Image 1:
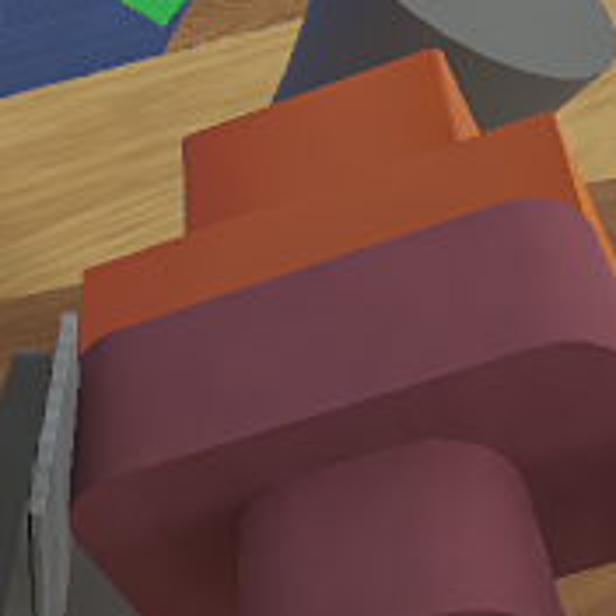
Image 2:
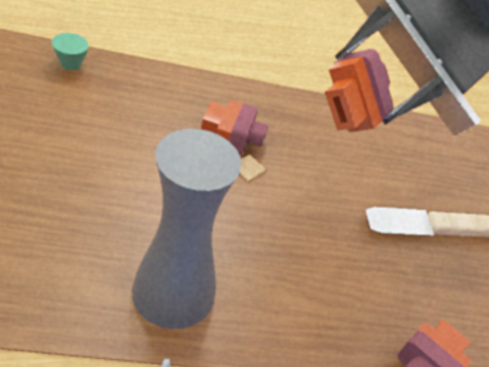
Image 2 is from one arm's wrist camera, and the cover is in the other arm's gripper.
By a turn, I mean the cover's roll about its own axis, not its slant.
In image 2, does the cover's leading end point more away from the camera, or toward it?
toward

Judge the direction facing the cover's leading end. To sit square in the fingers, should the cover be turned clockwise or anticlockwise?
anticlockwise
